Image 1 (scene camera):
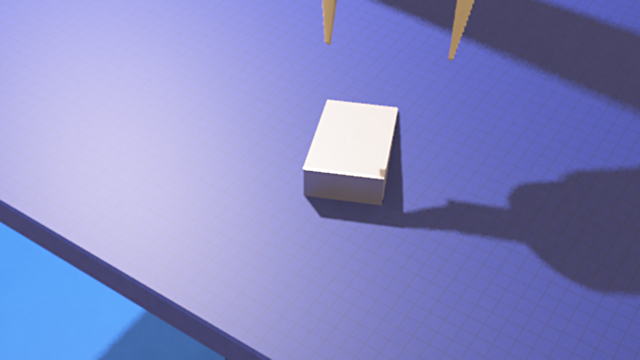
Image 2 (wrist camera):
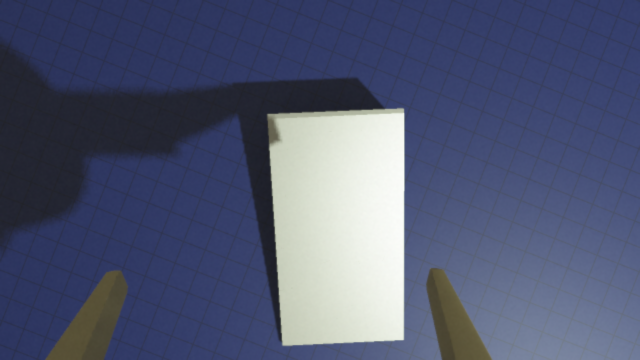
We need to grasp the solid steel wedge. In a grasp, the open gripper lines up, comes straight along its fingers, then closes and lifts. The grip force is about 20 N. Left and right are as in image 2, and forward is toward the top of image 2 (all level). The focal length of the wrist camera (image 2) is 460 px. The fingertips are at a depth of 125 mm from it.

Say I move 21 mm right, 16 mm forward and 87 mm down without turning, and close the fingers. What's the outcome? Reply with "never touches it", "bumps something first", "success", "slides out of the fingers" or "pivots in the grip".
success

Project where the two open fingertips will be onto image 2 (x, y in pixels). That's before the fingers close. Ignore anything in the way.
[247, 201] and [425, 200]

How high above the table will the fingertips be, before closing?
8 mm

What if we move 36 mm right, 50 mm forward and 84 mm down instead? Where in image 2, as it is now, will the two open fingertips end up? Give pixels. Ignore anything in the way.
[281, 126] and [461, 126]
